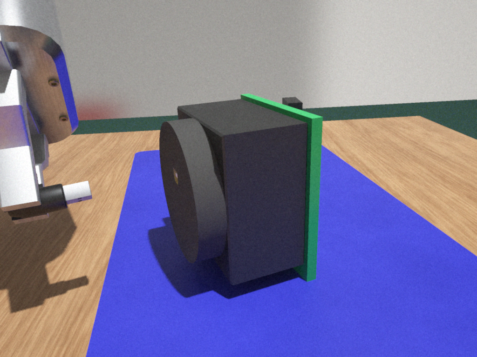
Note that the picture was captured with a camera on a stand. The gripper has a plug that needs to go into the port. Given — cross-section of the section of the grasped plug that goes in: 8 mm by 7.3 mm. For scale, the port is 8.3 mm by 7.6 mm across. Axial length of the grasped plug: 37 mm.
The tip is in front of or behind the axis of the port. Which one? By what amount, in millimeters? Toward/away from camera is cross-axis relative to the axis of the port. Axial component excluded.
Hard to tell from this view: somewhere between 12.0 mm in front and 0.0 mm. I'd look again from closer, or from another side.
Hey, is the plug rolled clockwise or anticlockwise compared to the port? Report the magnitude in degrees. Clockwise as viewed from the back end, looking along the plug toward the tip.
Can't tell exactly from this view: somewhere between 18° anticlockwise and 48° anticlockwise. A closer look or another angle would help.
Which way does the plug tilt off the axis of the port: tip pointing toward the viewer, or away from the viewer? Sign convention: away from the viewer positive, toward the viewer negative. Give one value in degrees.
2
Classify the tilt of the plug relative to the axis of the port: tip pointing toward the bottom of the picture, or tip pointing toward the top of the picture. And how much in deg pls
2° up
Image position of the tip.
(90, 190)
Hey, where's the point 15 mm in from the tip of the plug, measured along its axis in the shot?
(58, 197)
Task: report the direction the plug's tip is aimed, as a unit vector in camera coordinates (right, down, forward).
[0.90, -0.22, 0.38]
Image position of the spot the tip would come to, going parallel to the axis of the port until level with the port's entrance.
(176, 174)
